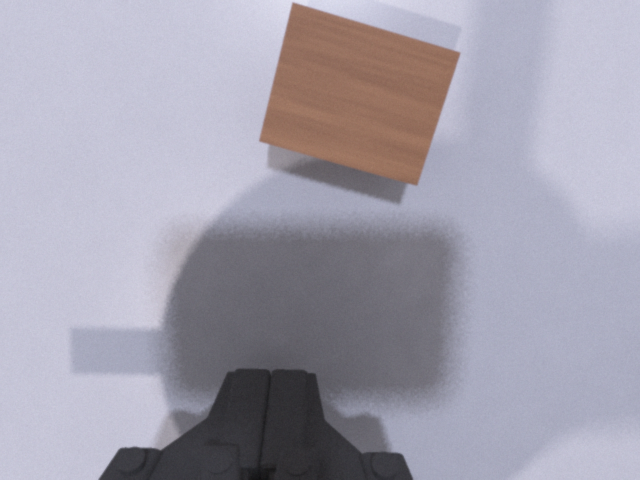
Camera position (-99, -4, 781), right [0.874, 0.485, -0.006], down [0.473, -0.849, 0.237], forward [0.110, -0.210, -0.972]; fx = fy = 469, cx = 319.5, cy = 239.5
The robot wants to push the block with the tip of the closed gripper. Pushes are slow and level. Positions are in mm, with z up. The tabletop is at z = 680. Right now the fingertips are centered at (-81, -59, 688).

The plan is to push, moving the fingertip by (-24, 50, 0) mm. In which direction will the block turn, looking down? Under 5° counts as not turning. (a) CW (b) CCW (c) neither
a
